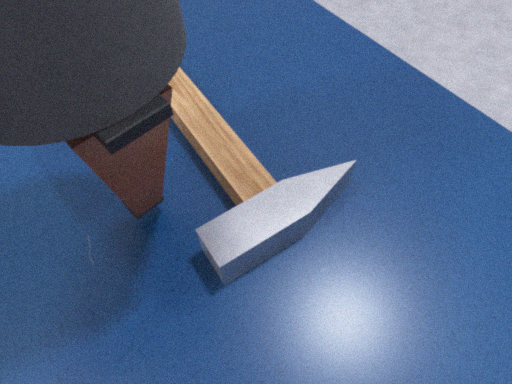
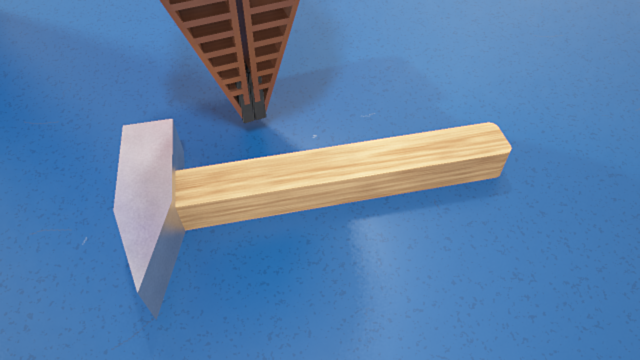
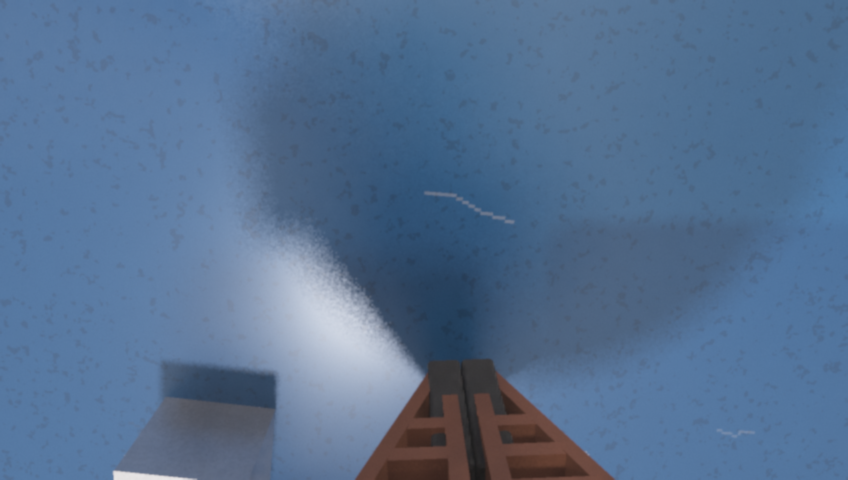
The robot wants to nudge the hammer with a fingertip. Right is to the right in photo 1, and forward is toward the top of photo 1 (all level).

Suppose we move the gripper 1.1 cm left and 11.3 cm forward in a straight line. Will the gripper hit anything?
Yes.
